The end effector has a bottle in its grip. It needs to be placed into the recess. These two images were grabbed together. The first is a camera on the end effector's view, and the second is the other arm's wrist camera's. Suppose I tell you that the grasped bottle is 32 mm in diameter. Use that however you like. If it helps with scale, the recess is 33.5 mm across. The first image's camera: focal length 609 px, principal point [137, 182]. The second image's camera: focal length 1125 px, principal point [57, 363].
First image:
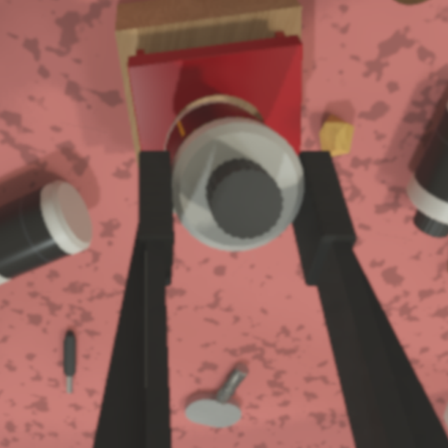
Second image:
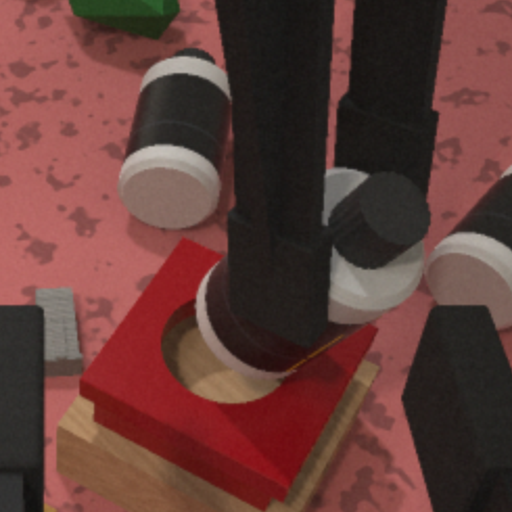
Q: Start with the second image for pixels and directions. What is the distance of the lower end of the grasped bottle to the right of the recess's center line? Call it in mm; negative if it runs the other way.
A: 4.7

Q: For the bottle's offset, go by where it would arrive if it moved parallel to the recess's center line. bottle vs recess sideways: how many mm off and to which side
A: 4.7 mm, right

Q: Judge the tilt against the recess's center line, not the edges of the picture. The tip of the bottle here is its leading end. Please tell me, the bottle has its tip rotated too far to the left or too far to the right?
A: Too far to the left.

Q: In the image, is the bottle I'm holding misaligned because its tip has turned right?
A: No

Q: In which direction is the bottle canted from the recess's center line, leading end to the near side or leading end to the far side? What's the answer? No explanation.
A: far side

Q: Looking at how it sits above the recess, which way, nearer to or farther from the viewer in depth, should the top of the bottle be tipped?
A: Away from the viewer
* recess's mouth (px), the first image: [217, 140]
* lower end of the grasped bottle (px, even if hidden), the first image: [214, 150]
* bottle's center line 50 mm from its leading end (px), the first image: [238, 191]
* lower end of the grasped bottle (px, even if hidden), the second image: [253, 319]
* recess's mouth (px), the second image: [226, 346]
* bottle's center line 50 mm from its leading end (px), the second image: [363, 233]
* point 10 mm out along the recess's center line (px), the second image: [232, 323]
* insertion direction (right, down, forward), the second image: [-0.01, 0.55, 0.84]
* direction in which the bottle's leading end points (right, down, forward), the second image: [-0.29, 0.32, 0.90]
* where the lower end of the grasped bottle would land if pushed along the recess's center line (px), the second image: [245, 348]
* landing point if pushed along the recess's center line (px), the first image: [210, 130]
